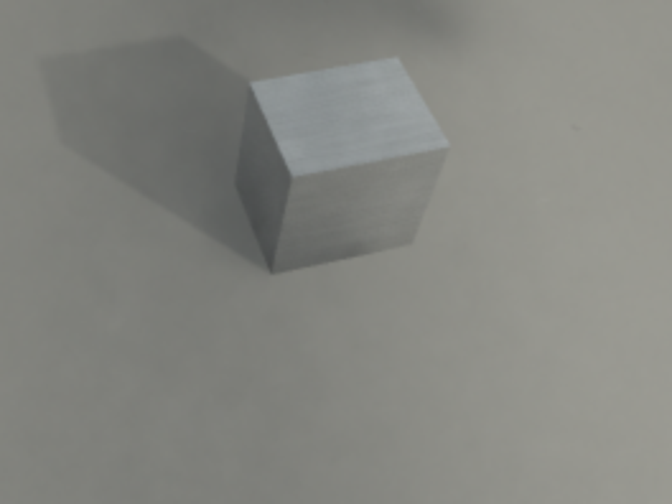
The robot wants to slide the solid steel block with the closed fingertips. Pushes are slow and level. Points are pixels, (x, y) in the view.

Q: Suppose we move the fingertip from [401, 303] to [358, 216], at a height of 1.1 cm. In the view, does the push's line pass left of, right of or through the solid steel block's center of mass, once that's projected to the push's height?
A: Right of it

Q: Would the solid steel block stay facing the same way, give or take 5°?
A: No.
